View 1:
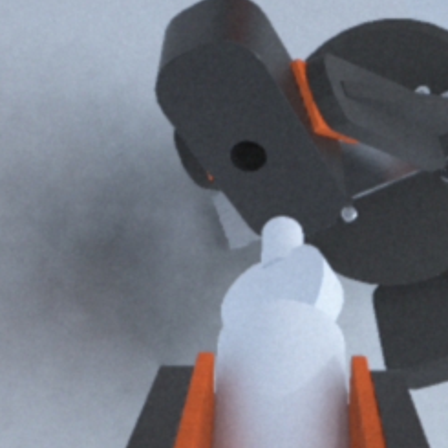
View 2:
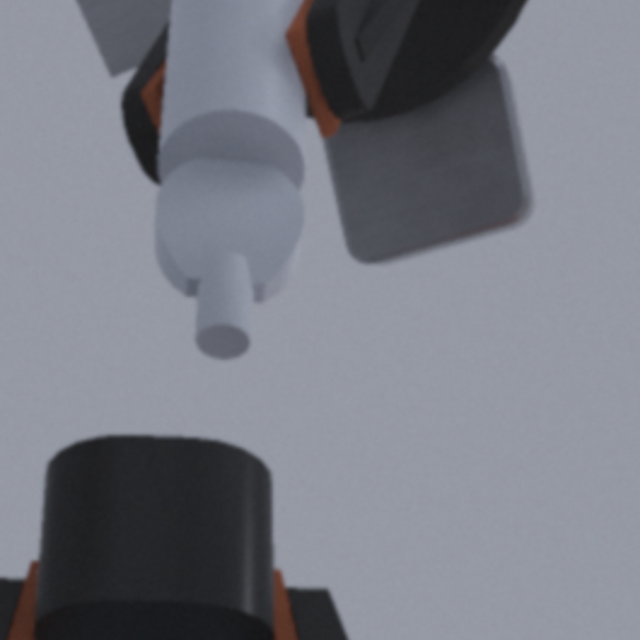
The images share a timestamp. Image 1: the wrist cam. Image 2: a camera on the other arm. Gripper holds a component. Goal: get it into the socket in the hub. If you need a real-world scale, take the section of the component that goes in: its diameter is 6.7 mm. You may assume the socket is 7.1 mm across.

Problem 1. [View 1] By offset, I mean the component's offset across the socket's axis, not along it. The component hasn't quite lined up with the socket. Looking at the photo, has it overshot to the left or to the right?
It has overshot to the right.
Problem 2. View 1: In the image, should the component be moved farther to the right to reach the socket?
No
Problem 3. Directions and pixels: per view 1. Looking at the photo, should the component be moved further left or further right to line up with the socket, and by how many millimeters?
Further left, 6.6 mm
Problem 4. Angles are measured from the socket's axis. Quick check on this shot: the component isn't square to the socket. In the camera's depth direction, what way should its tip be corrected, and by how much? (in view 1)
Toward the camera, 3°
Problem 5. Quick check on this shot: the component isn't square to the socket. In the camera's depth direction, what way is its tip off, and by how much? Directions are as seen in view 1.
Away from the camera, 3°
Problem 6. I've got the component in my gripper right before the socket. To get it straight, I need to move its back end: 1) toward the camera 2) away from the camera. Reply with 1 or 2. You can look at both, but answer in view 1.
2
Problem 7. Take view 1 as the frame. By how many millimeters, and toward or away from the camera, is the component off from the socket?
5.7 mm toward the camera.
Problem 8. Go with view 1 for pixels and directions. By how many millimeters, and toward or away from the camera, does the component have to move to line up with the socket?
5.7 mm away from the camera.
